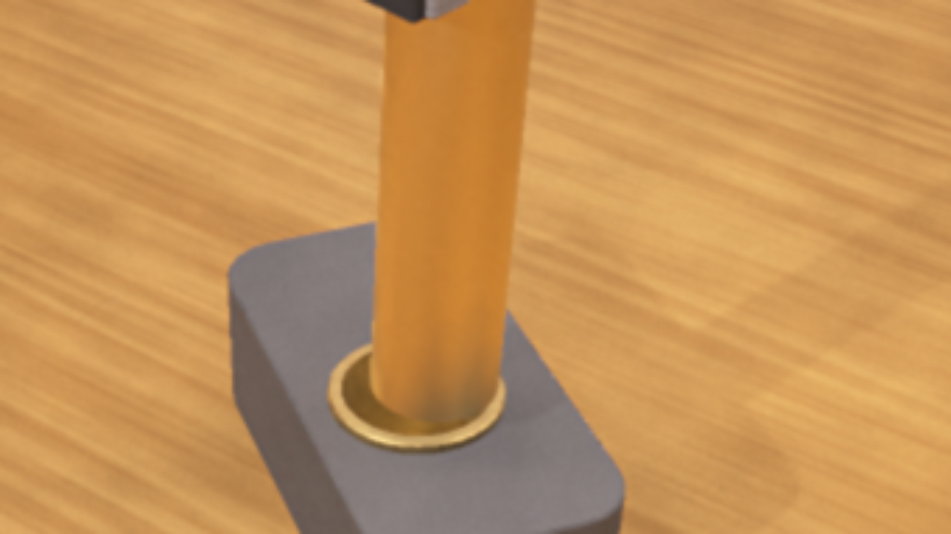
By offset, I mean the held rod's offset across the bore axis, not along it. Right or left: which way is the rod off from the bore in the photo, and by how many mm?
Right, 3 mm

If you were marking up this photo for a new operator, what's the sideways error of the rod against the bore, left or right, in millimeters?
Right, 3 mm

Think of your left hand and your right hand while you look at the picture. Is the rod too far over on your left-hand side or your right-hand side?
It's too far over on the right-hand side.

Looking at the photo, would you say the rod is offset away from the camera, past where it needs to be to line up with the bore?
No

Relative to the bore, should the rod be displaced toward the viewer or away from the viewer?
Away from the viewer
